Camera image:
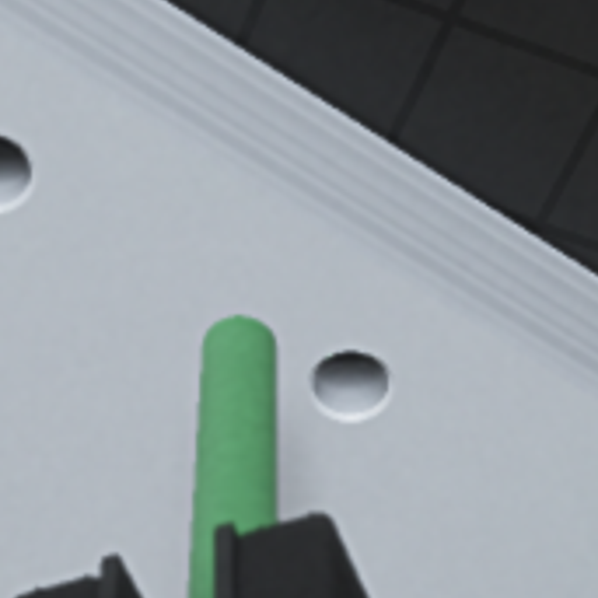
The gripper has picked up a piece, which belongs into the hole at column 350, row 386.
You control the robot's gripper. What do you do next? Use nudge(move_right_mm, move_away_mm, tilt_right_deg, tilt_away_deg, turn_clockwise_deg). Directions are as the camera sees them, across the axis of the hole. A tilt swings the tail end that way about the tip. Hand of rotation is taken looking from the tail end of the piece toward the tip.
nudge(6.6, 8.8, 0, 4, 0)
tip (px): [239, 348]
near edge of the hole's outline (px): [351, 354]
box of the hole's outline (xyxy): [312, 354, 388, 417]
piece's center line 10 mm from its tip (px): [237, 445]
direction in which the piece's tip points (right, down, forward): [0.01, -0.45, 0.89]
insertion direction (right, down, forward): [0.02, -0.51, 0.86]
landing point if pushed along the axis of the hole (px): [242, 267]
